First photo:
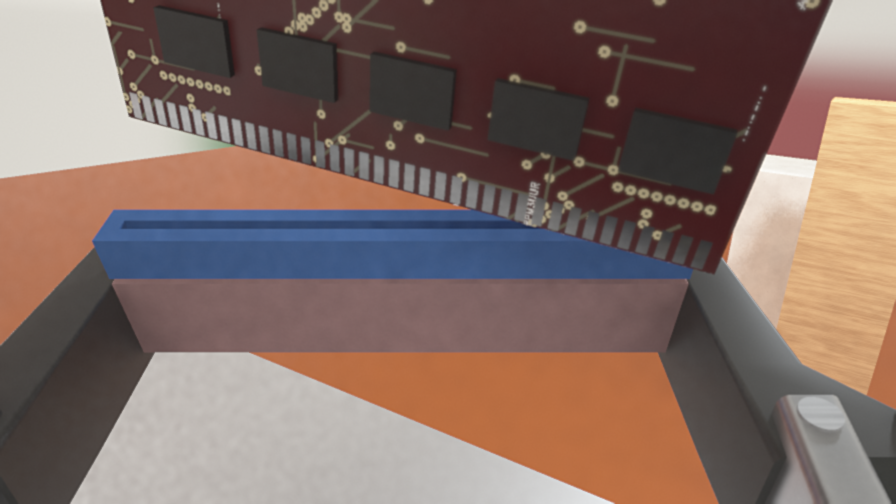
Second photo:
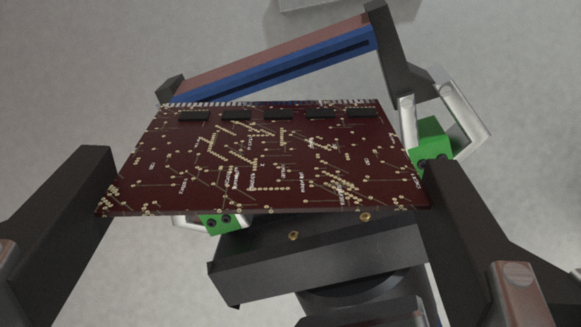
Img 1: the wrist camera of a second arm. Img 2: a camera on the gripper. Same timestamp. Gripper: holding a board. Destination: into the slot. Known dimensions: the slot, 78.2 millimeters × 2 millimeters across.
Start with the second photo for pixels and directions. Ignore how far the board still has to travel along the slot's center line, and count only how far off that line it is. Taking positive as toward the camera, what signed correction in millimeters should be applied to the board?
+5 mm
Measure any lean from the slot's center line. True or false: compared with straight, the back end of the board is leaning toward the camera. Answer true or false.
true
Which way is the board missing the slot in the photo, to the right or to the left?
It's missing it to the right.
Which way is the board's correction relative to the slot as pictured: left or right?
Left
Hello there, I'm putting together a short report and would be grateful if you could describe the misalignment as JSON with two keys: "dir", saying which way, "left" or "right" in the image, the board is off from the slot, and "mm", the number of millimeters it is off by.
{"dir": "right", "mm": 3}
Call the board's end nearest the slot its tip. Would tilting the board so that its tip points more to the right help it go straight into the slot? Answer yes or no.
yes
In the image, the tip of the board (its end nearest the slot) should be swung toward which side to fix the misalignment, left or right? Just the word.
right
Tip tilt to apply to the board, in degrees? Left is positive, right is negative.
-2°
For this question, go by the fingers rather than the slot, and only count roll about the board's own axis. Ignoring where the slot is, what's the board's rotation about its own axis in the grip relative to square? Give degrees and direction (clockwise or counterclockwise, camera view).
2° counterclockwise
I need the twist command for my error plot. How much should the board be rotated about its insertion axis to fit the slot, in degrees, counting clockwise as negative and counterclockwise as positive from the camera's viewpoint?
21°
